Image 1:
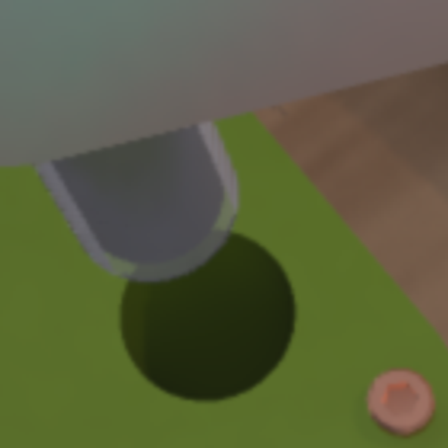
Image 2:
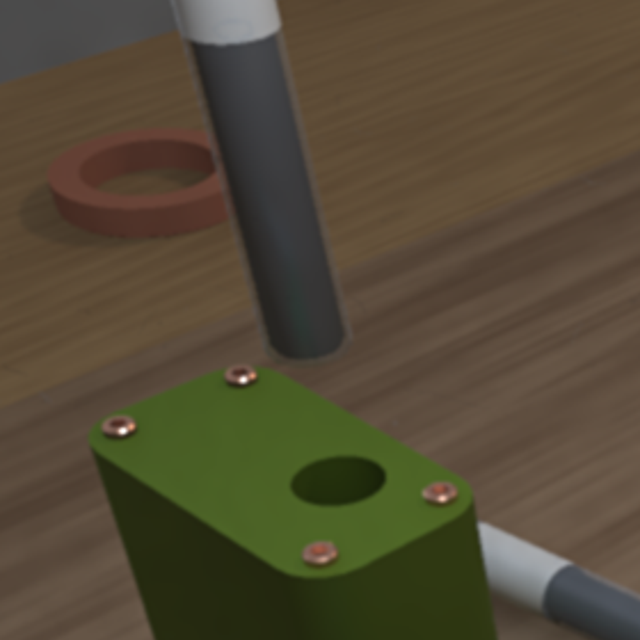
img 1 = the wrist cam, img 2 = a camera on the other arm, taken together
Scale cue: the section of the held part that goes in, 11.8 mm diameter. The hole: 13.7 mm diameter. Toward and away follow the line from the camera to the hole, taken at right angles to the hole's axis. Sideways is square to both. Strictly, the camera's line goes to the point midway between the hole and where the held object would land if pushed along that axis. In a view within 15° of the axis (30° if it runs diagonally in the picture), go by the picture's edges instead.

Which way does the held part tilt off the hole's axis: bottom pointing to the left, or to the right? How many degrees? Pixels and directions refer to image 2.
right, 0.9°

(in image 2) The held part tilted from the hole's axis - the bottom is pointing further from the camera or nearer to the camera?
nearer

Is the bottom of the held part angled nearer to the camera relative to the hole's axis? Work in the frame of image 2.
yes
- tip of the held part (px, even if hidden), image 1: [156, 204]
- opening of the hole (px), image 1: [206, 313]
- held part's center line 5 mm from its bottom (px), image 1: [141, 175]
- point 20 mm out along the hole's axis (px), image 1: [159, 217]
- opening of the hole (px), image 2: [338, 480]
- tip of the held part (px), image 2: [310, 349]
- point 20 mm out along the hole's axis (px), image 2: [311, 361]
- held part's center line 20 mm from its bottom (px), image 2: [276, 214]
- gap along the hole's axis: 21.9 mm
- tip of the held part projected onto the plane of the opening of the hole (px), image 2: [339, 479]
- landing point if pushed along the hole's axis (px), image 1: [208, 311]
